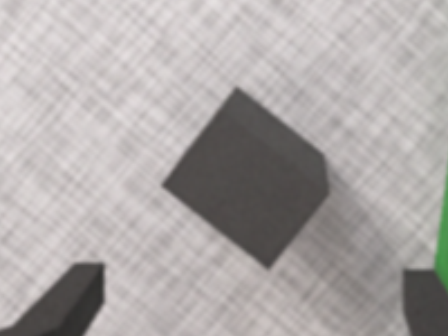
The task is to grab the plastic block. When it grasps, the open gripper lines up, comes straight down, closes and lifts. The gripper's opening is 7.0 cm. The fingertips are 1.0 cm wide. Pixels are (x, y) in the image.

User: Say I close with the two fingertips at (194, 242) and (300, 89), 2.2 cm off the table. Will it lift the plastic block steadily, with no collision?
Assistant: Yes.
